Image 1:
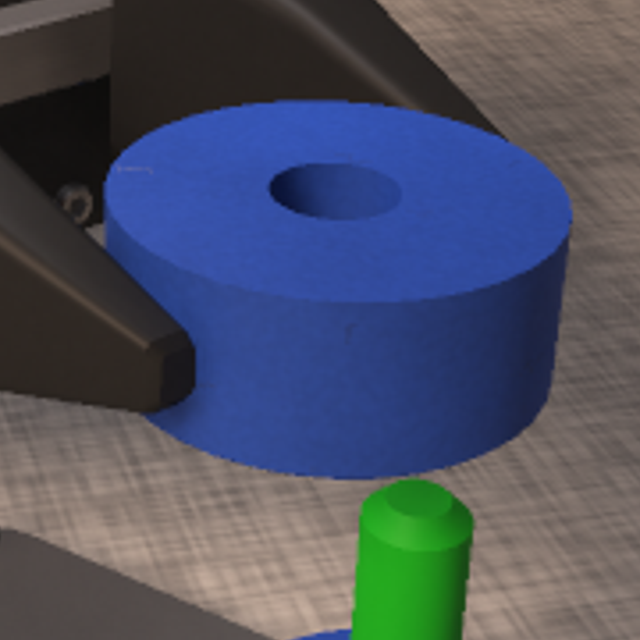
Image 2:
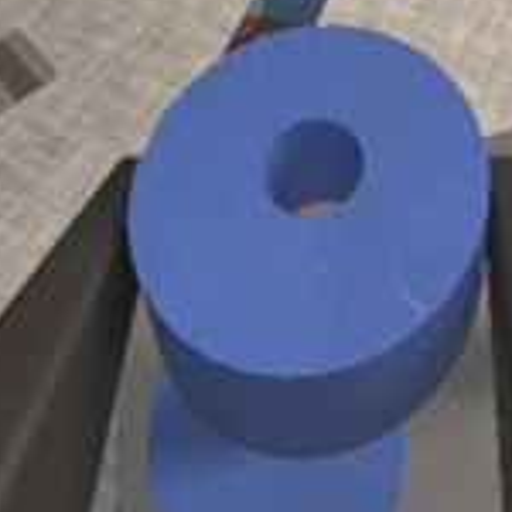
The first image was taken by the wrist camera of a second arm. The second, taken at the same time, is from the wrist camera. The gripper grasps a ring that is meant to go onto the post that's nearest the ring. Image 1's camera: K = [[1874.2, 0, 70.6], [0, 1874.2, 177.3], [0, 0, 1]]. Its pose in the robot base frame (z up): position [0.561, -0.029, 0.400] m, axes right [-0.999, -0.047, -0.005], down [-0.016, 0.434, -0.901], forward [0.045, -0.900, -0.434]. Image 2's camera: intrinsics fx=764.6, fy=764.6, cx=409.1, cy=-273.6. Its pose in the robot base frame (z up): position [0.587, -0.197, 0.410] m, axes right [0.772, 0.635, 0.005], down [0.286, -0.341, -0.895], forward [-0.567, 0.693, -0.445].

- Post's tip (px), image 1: (418, 498)
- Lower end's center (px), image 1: (325, 355)
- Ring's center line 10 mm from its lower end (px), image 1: (331, 247)
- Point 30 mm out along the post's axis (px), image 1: (446, 188)
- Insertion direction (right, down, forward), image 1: [0.01, 0.90, 0.43]
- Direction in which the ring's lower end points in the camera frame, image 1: [0.00, 0.90, 0.43]
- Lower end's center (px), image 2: (320, 249)
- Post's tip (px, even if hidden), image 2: (263, 287)
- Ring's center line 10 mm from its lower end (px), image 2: (316, 194)
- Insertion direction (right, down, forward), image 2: [-0.01, 0.90, 0.45]
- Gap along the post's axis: 15.6 mm
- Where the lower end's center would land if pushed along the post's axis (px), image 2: (326, 325)
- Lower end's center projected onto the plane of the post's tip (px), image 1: (315, 510)
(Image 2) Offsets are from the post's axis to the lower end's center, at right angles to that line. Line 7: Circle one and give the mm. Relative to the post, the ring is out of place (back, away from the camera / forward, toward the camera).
Forward, toward the camera, 6.1 mm
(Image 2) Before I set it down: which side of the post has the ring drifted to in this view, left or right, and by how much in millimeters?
Right, 7.1 millimeters
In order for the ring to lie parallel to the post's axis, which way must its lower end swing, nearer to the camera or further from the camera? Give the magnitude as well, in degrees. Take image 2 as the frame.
0°
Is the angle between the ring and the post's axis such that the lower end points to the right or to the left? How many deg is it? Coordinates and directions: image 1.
0°
